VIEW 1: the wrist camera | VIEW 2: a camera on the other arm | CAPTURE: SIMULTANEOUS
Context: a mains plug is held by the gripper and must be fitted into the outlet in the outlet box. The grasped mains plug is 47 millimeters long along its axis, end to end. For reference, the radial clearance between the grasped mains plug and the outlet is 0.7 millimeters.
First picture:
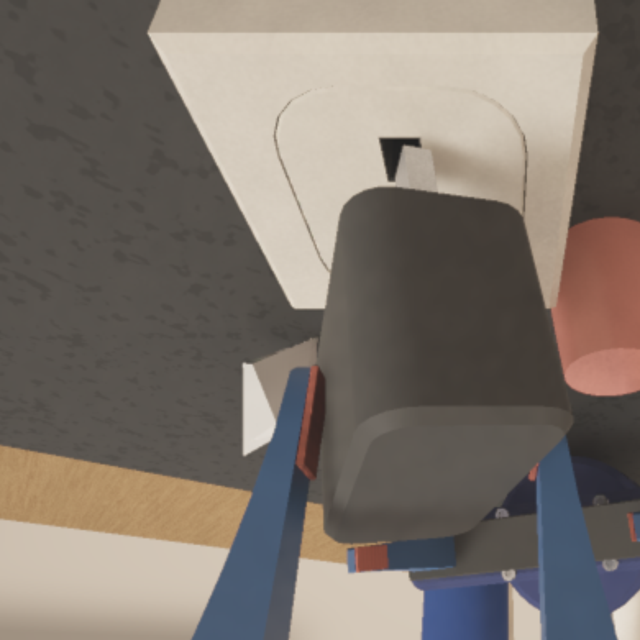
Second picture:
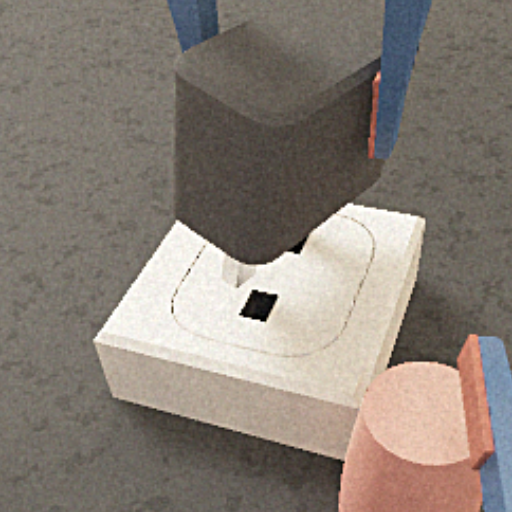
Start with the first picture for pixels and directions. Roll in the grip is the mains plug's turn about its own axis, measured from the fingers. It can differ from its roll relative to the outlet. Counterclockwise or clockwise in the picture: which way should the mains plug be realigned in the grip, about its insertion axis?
counterclockwise
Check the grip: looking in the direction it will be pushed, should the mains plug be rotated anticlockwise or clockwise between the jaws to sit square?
It should be rotated anticlockwise between the jaws.
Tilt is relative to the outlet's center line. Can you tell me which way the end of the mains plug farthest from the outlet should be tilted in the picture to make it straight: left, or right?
Left
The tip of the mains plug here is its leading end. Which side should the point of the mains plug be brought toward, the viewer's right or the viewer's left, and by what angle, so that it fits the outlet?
The viewer's right, 9°
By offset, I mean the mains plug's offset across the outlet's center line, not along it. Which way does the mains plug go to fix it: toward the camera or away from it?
Away from the camera, 1.8 mm.
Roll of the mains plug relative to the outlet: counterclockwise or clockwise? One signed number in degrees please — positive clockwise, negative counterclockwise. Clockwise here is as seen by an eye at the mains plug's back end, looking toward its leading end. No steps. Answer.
19
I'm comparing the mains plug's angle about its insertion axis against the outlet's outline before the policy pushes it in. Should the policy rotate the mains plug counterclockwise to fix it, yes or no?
Yes.
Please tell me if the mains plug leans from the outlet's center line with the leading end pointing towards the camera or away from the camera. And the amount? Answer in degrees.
Away, 2°
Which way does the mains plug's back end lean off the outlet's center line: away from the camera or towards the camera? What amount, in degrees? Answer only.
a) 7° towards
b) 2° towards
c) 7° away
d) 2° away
b
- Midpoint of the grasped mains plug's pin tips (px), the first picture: (397, 216)
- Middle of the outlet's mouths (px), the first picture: (412, 213)
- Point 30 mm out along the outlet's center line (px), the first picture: (399, 369)
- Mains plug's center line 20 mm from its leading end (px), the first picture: (410, 317)
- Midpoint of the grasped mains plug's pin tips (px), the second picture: (271, 253)
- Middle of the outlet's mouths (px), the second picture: (276, 271)
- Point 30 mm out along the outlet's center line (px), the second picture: (271, 150)
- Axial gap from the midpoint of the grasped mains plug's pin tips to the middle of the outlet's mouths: 2.9 mm
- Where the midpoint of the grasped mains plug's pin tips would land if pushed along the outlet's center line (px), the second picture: (271, 263)
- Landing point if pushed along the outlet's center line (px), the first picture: (399, 203)
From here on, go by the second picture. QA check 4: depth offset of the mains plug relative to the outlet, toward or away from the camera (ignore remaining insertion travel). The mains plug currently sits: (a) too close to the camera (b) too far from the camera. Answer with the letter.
b
